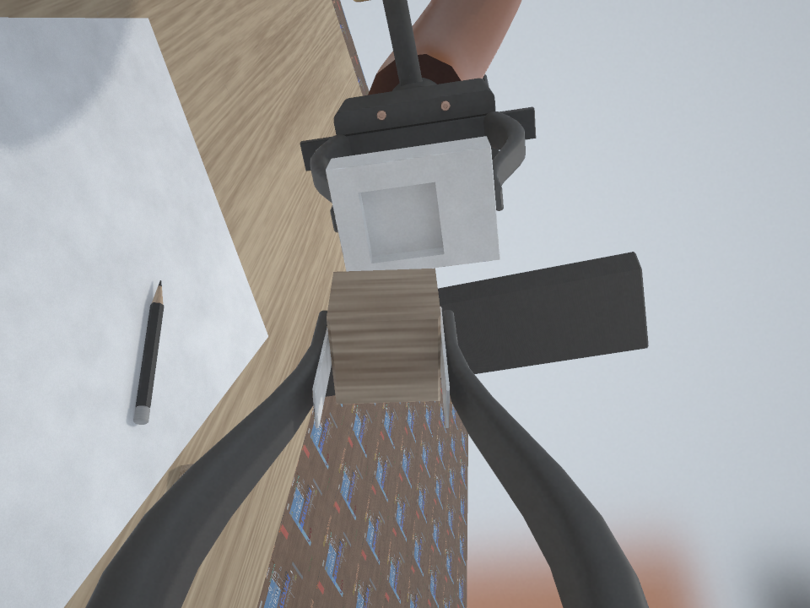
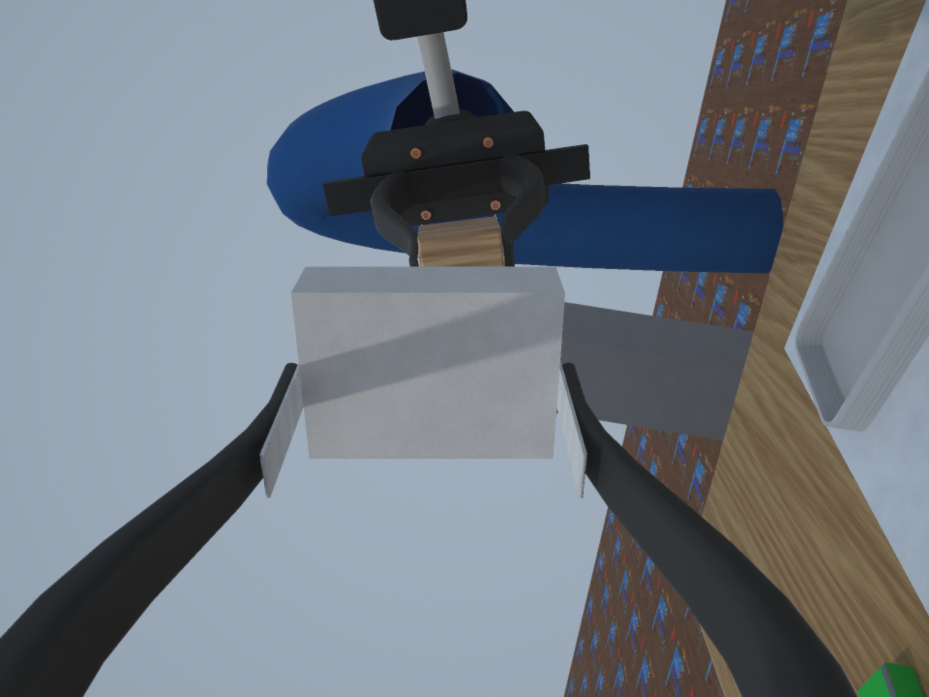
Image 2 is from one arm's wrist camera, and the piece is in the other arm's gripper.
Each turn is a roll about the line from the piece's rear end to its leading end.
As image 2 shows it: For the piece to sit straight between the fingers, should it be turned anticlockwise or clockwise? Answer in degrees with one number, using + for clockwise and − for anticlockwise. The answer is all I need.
-1
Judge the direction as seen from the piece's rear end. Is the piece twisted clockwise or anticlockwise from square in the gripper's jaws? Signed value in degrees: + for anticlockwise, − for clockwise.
1
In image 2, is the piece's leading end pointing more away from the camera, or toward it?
Toward
